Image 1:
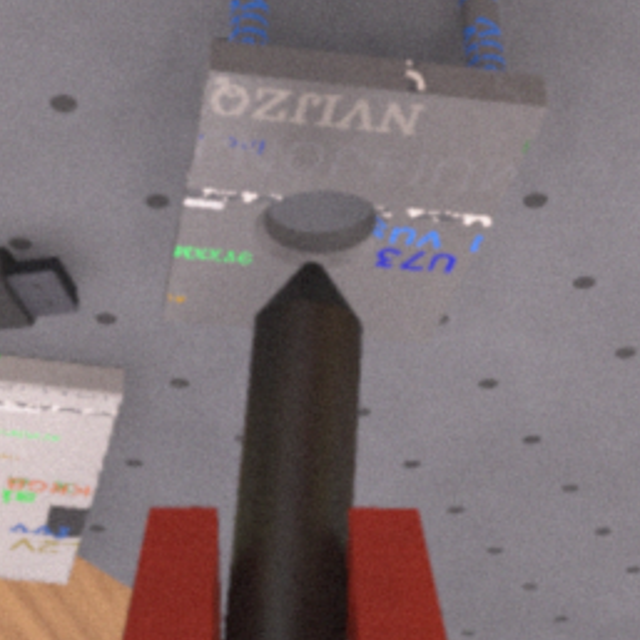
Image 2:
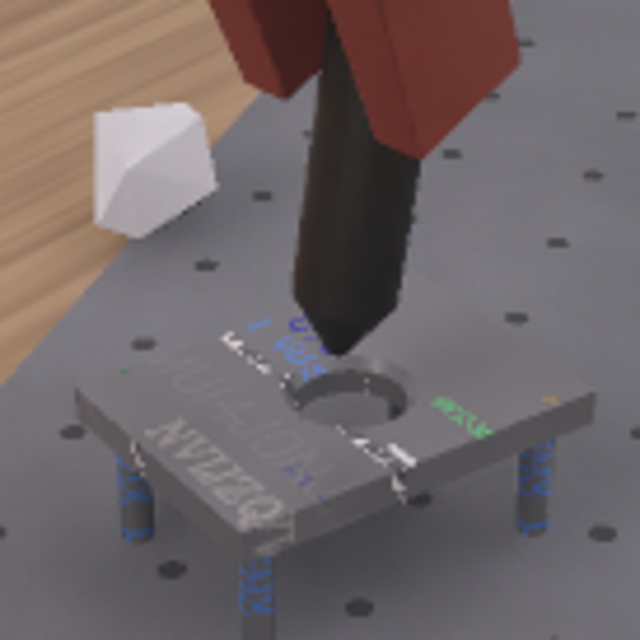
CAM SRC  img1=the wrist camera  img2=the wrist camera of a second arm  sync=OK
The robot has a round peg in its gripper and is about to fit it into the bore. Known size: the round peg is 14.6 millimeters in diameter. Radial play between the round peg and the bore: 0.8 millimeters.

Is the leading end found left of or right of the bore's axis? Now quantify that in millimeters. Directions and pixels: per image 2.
Left, 2 mm

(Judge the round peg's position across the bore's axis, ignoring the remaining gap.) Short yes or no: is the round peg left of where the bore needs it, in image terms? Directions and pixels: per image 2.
Yes

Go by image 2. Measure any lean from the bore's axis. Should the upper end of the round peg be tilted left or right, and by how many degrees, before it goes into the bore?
Left, 8 degrees

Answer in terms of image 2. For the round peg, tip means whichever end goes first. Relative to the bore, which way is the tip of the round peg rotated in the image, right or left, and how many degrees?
Left, 8 degrees

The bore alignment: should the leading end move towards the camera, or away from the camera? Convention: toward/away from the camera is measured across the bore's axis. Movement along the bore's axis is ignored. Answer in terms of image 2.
Away

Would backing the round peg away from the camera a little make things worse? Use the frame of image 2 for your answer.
No
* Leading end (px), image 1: (312, 266)
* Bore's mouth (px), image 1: (320, 230)
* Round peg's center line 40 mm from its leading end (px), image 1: (290, 558)
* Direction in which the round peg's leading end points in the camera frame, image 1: [0.10, -0.85, 0.51]
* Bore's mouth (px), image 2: (350, 390)
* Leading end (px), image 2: (336, 350)
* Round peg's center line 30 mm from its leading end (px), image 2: (366, 149)
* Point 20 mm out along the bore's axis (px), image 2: (350, 265)
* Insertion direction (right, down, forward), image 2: [-0.01, 0.79, 0.61]
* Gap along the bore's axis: 9 mm
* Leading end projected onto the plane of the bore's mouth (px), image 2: (337, 405)
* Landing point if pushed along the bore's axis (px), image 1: (311, 214)

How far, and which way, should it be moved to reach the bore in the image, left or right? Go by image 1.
1 mm right

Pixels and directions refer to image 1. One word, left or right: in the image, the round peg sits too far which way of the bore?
left

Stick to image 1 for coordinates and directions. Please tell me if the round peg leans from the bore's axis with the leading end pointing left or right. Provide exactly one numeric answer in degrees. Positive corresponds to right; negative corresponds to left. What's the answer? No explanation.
5

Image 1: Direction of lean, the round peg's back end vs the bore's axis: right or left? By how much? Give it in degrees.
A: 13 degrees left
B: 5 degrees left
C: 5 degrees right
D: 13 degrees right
B
